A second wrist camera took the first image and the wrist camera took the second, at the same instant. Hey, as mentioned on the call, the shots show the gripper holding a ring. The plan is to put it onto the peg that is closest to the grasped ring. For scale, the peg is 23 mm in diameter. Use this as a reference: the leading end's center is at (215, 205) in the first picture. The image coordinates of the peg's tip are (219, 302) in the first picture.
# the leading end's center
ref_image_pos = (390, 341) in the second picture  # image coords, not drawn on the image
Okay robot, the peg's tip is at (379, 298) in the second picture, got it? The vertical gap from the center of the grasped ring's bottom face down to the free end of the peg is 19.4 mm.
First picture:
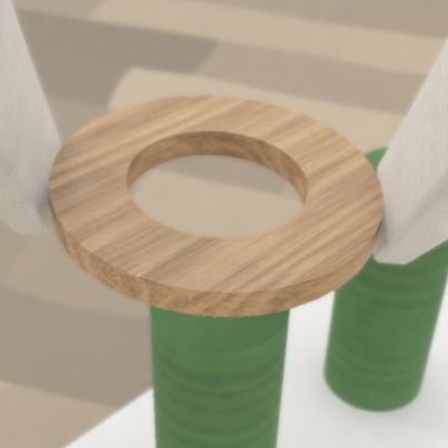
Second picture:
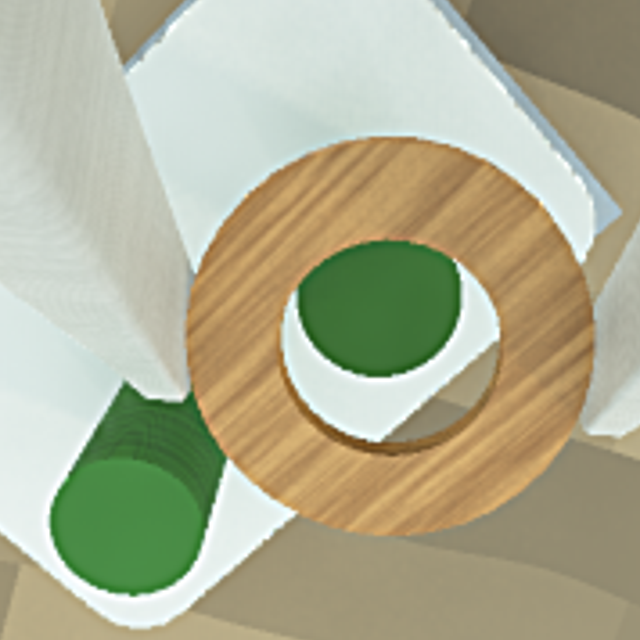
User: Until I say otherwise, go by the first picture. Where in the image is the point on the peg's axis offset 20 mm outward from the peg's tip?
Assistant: (222, 203)
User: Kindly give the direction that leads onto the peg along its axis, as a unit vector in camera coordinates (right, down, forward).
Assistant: [-0.02, 0.75, 0.66]
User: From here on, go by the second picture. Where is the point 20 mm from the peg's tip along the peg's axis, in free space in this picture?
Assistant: (382, 340)
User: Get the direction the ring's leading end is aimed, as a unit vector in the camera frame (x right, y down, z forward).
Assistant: [0.02, -0.39, 0.92]
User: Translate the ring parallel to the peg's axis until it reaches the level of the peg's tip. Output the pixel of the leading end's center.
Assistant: (387, 300)
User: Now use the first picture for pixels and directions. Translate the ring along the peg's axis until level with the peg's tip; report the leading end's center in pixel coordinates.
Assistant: (213, 301)
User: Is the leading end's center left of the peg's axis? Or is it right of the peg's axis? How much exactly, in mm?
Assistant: left, 1.1 mm
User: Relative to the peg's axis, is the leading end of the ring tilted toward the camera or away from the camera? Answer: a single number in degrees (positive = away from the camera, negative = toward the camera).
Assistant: 0
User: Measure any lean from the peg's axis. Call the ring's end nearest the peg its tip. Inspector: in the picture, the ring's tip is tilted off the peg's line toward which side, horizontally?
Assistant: Left
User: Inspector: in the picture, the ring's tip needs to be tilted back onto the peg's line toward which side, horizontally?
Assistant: Right
